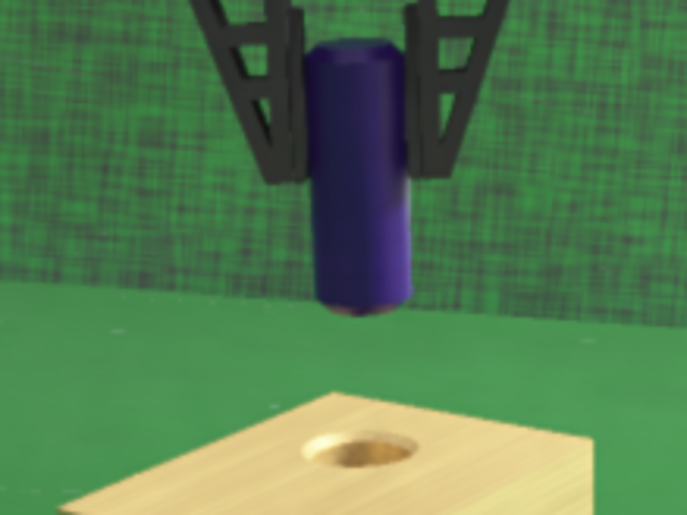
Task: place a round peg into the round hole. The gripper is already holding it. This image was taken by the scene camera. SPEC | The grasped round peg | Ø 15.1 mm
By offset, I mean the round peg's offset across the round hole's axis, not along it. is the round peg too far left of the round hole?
no
